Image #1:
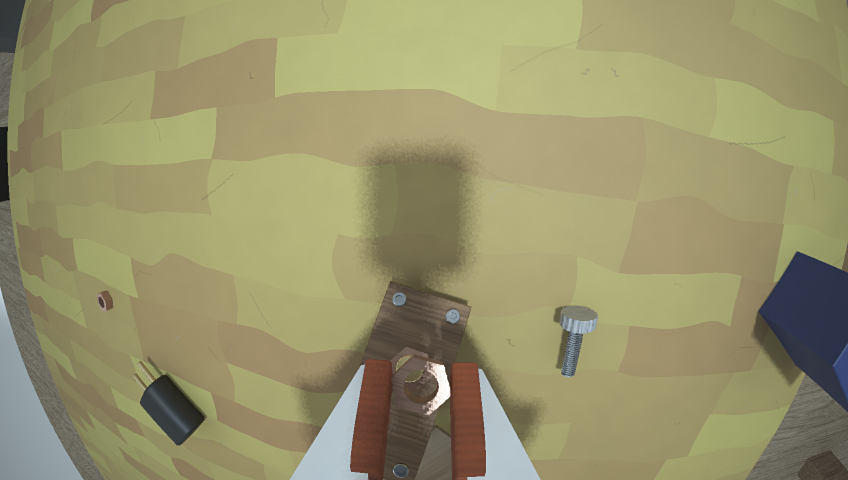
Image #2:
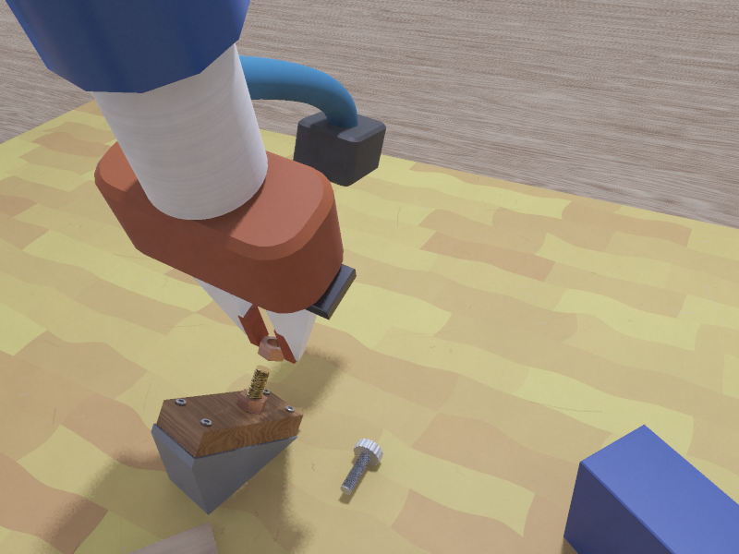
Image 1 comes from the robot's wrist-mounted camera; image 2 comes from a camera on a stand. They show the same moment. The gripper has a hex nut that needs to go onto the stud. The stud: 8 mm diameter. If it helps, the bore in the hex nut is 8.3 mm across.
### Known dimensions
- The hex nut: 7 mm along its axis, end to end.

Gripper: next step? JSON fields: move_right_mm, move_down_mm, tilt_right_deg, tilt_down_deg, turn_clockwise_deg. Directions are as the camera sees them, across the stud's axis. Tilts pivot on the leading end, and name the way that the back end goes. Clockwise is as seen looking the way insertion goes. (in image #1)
{"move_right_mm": -3.2, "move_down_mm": -3.3, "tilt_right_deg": 1, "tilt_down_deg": -9, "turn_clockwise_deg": 0}
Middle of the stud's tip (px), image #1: (409, 368)
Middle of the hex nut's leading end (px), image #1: (421, 381)
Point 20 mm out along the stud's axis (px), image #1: (407, 368)
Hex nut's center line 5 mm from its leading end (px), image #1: (421, 385)
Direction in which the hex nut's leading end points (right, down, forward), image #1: [0.00, 0.20, 0.98]
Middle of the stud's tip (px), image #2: (263, 368)
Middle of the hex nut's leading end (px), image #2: (271, 354)
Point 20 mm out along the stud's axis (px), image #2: (275, 331)
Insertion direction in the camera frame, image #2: [-0.33, 0.93, 0.16]
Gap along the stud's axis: 9.5 mm
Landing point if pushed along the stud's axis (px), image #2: (265, 372)
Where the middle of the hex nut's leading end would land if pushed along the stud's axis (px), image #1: (421, 380)

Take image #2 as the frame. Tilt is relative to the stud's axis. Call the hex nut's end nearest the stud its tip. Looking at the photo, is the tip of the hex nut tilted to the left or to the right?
To the right.
